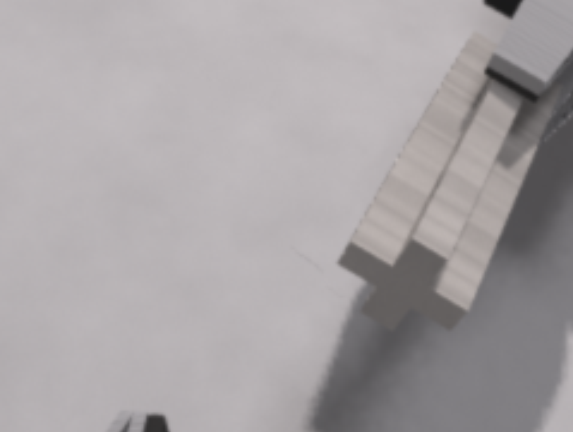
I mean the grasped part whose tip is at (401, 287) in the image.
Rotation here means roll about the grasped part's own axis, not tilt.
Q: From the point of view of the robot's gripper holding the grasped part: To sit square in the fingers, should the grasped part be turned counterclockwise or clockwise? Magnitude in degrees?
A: 7.0 degrees clockwise

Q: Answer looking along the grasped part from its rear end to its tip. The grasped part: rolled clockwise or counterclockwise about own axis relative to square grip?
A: Counterclockwise

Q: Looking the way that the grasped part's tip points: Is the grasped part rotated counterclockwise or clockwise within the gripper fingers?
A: Counterclockwise
